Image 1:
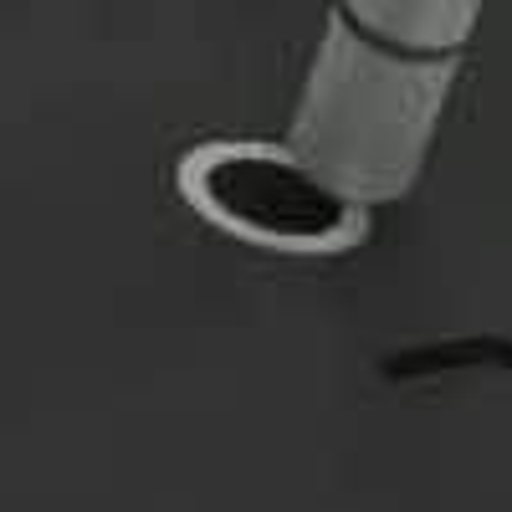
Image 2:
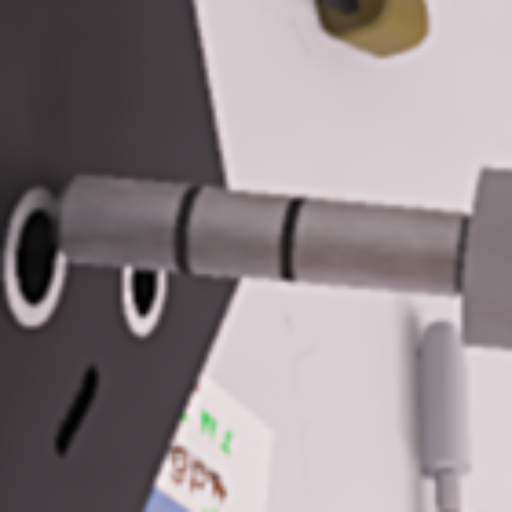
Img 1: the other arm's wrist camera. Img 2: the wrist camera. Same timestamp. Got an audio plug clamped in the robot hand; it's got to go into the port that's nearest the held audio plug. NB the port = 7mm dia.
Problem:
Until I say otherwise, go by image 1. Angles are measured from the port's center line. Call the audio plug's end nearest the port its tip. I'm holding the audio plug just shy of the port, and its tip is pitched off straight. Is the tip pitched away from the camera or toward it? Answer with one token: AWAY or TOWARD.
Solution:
AWAY

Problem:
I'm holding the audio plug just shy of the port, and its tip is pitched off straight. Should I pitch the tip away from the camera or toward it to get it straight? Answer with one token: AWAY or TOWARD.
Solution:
TOWARD

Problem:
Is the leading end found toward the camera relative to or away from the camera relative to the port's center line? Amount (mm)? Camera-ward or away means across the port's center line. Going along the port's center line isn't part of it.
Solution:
Away, 3.4 mm

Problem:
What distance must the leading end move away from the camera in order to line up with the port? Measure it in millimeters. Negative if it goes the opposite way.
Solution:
-3.4

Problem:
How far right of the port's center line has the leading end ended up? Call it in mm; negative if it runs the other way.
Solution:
3.0

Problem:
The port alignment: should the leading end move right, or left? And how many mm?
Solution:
Left, 3.0 mm

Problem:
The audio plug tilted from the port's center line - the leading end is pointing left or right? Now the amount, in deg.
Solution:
Left, 3°
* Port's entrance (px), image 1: (274, 197)
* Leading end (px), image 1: (344, 177)
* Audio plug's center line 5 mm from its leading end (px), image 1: (375, 93)
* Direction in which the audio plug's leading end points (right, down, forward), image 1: [-0.29, 0.65, 0.70]
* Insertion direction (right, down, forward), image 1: [-0.25, 0.71, 0.65]
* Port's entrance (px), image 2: (36, 257)
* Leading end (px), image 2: (64, 217)
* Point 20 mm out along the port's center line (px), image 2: (319, 260)
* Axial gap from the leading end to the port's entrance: 0.3 mm
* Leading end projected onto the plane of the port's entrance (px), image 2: (59, 217)
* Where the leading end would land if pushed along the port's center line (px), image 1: (342, 183)

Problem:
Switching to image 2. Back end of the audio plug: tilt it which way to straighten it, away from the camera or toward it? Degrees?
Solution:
Toward the camera, 2°

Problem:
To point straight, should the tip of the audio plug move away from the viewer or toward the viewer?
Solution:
away
